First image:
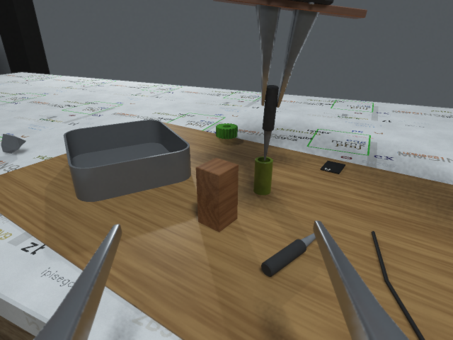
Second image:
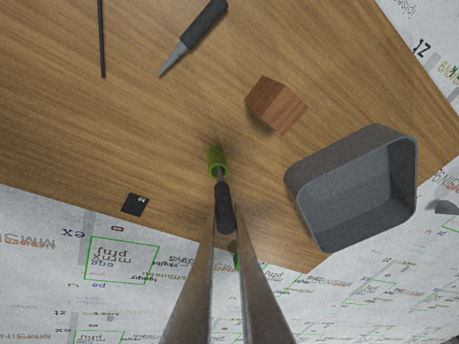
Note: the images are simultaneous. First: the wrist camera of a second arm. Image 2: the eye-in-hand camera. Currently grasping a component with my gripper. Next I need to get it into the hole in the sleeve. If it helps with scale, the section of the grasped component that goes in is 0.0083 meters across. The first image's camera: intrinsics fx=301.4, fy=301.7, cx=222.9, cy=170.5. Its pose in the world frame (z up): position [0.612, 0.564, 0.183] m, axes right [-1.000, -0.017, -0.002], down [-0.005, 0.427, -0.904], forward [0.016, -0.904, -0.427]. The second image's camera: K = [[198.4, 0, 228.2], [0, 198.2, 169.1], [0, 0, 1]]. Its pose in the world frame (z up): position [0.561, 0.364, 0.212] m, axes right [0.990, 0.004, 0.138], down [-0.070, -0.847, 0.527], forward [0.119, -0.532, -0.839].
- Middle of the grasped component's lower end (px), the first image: [264, 160]
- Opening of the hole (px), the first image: [264, 159]
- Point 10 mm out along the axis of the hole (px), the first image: [264, 151]
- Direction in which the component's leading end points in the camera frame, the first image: [-0.03, 0.88, 0.47]
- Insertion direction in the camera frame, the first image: [0.00, 0.90, 0.43]
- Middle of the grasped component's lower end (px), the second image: [218, 166]
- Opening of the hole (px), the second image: [218, 171]
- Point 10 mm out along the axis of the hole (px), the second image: [219, 177]
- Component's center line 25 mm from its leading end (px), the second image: [220, 180]
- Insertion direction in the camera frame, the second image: [-0.14, -0.53, 0.84]
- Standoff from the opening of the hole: 0.30 cm
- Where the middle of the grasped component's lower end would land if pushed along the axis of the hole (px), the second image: [218, 164]
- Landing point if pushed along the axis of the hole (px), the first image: [264, 162]

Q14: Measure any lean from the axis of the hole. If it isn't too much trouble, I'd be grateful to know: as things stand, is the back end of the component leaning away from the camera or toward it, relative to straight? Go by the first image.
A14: Toward

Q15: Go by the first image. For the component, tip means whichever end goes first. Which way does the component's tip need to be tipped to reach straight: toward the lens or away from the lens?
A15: Toward the lens, by 3°.

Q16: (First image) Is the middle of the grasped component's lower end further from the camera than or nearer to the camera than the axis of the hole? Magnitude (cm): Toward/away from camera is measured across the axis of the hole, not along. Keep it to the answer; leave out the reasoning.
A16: Nearer, 0.78 cm

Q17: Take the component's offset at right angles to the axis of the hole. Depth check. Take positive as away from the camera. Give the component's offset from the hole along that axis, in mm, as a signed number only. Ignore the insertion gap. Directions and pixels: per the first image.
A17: -7.8

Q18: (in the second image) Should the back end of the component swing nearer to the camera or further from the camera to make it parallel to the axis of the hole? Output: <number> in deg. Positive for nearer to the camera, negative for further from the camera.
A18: -3

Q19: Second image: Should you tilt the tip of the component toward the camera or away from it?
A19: toward
